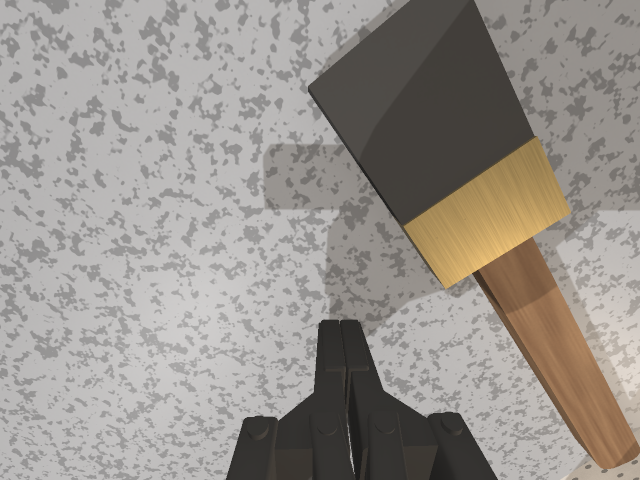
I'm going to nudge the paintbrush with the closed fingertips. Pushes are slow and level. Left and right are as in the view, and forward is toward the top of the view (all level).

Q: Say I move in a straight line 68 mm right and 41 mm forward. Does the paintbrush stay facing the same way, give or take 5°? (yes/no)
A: no

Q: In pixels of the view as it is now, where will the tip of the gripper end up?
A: (559, 233)
